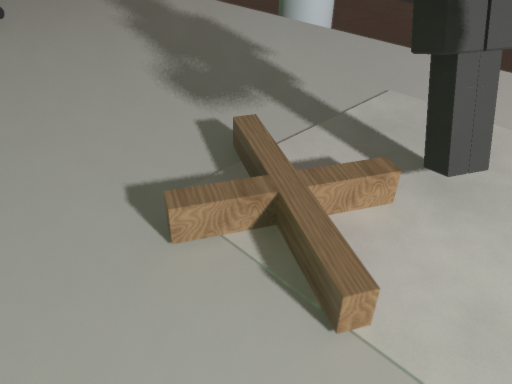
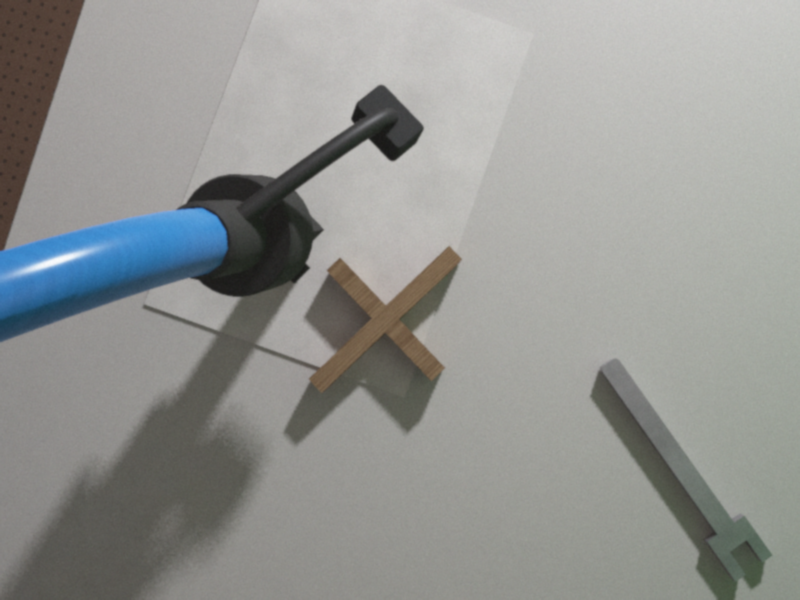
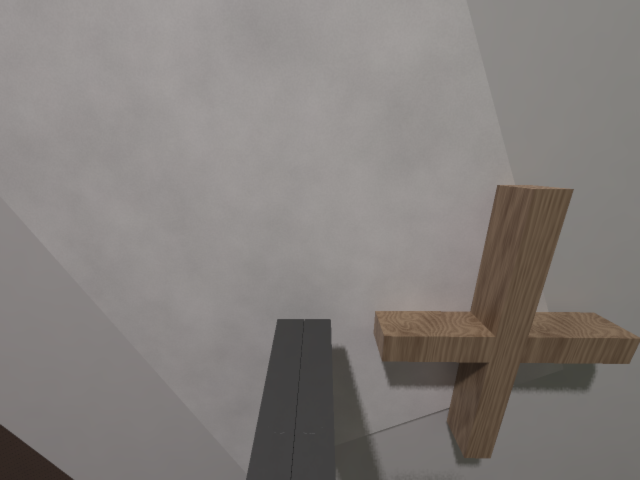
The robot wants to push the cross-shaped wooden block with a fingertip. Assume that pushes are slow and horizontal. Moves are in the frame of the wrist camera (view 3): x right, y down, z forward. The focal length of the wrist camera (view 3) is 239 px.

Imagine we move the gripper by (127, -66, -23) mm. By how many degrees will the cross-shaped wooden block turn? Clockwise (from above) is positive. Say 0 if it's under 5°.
40

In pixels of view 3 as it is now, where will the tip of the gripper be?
(579, 204)

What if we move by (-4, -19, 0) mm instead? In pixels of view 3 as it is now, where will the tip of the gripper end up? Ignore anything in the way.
(297, 295)

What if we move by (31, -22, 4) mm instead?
(360, 290)
